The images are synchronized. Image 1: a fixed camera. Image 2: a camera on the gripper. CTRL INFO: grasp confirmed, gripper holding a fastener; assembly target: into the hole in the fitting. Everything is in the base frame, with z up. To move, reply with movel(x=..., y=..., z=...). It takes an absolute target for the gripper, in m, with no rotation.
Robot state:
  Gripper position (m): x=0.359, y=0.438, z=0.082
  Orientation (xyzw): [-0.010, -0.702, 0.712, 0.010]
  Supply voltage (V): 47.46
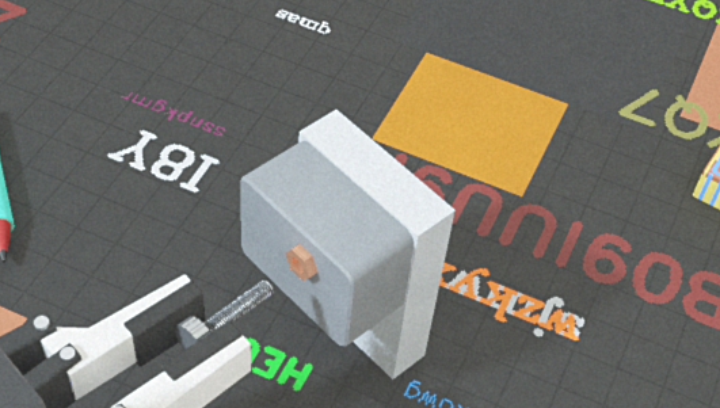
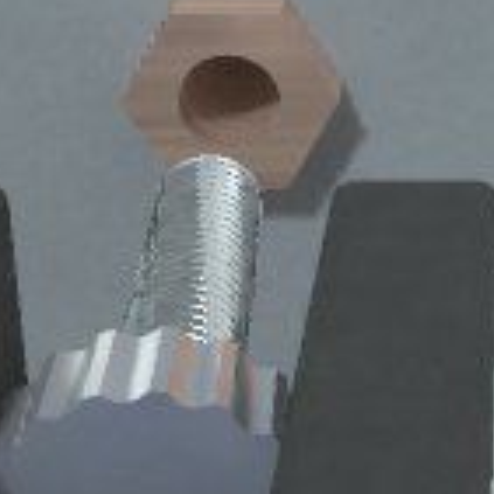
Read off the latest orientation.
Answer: [-0.010, -0.702, 0.712, 0.010]
